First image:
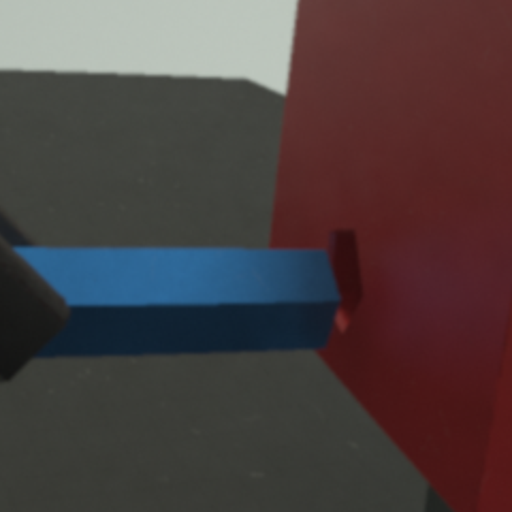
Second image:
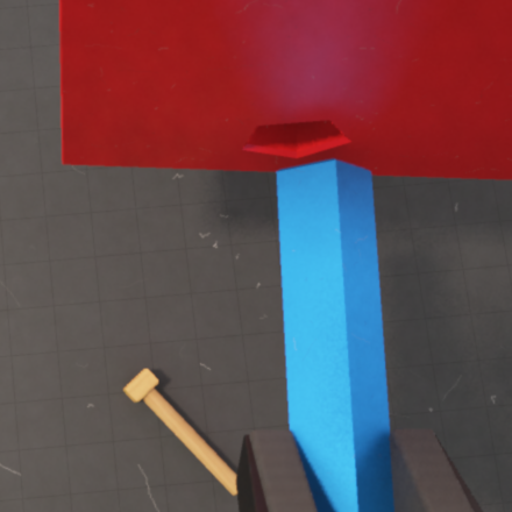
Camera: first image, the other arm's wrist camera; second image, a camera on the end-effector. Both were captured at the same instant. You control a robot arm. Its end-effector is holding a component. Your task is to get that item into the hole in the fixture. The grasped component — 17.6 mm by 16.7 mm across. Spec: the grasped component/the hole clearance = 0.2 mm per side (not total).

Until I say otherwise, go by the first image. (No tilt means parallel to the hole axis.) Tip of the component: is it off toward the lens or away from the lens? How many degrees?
Away from the lens, 2°
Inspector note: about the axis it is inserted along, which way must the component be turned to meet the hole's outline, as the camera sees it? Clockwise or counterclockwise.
clockwise
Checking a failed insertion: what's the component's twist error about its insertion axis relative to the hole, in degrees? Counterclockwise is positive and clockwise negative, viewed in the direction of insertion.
18°
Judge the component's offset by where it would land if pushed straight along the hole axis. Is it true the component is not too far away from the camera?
Yes
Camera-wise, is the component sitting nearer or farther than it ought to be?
nearer
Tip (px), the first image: (321, 298)
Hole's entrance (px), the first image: (342, 276)
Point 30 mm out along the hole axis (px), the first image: (182, 276)
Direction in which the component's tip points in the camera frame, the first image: [0.87, 0.02, 0.50]
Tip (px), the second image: (318, 173)
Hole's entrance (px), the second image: (294, 139)
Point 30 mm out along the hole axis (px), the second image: (296, 298)
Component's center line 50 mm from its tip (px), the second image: (335, 443)
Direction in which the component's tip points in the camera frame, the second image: [-0.01, -0.99, 0.16]
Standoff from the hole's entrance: 5.7 mm
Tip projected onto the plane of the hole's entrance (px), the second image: (318, 145)
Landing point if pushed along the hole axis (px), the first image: (350, 297)
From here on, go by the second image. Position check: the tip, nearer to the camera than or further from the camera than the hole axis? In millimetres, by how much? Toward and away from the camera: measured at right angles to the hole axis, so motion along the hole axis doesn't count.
Further, 3.7 mm
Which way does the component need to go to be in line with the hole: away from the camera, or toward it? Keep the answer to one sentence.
It needs to go toward the camera.
